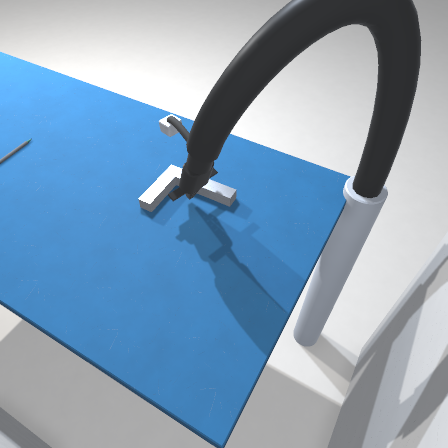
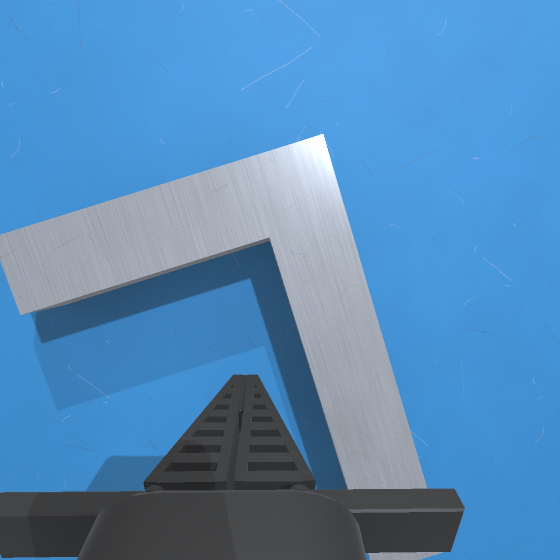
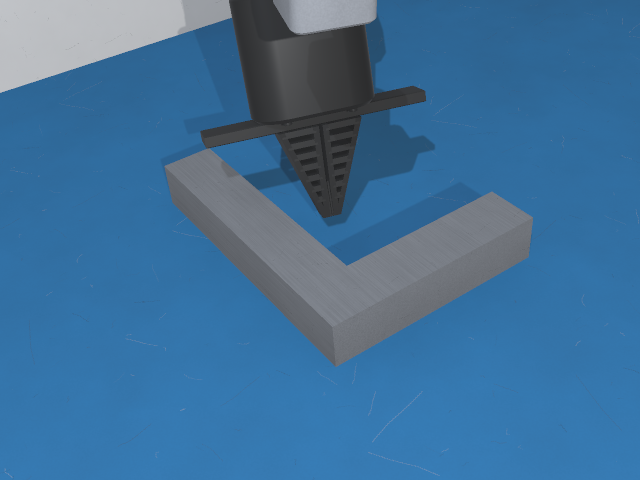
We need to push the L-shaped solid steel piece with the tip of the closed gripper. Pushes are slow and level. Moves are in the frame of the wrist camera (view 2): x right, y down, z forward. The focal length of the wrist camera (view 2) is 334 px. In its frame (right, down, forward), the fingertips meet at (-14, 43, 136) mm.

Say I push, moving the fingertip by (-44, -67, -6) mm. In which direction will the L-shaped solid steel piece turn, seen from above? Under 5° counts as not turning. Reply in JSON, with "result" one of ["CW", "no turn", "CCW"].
{"result": "CW"}
